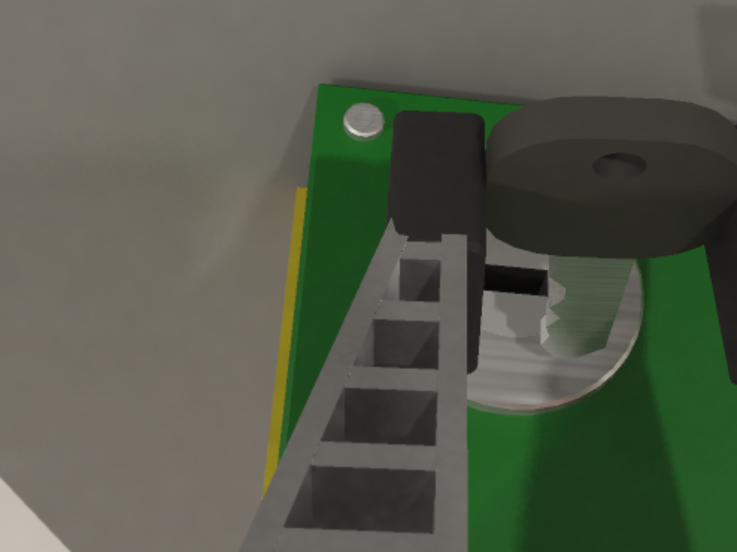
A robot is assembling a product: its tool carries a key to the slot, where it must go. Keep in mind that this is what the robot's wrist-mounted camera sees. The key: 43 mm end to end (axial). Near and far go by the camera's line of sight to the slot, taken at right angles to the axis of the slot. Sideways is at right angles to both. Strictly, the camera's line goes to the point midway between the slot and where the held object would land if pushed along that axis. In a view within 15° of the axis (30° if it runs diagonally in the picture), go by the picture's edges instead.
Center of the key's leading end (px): (564, 345)
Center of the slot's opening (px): (511, 279)
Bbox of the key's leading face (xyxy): [553, 332, 575, 358]
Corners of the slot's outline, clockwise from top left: (475, 263), (547, 270), (547, 296), (474, 289)
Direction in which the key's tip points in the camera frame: [-0.02, 0.50, 0.86]
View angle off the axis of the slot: 29°
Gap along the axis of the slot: 4.9 mm
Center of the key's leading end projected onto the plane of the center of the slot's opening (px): (555, 365)
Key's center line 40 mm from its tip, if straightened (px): (672, 121)

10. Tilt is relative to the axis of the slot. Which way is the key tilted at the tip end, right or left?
Right

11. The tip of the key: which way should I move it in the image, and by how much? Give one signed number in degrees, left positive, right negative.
4°

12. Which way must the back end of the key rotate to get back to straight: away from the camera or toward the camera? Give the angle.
Away from the camera, 5°

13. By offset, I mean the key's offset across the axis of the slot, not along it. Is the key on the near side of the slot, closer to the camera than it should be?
Yes

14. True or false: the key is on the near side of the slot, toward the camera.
True
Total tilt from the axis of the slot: 6°
